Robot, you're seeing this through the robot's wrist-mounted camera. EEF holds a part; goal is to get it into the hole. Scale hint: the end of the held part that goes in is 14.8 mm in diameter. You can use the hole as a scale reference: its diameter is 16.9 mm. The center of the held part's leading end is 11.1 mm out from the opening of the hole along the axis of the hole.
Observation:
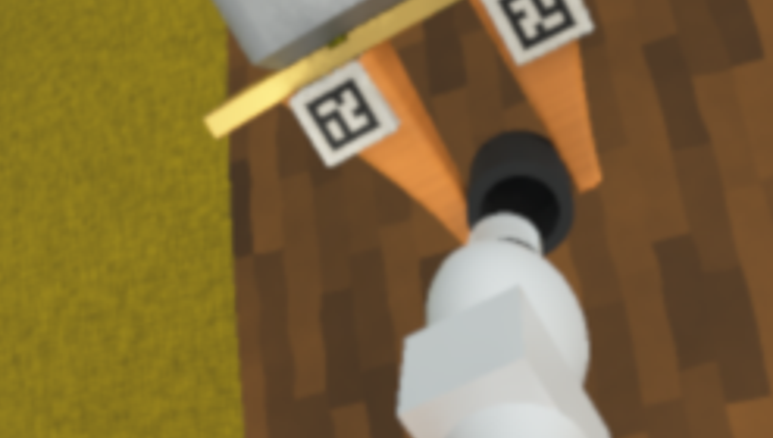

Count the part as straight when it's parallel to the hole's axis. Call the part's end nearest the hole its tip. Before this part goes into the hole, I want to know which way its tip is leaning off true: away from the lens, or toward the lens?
Toward the lens

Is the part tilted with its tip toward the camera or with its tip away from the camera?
It's tilted 3° with its tip toward the camera.

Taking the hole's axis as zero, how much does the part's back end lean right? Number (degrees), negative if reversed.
+1

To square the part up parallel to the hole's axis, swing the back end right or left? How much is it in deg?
left, 1 degree

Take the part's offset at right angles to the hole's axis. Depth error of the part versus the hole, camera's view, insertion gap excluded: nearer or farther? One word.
farther
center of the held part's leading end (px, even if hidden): (503, 245)
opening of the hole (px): (520, 212)
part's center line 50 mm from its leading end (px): (510, 387)
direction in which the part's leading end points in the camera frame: [-0.04, -0.57, 0.82]
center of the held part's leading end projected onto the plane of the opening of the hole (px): (504, 224)
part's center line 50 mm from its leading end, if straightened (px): (502, 374)
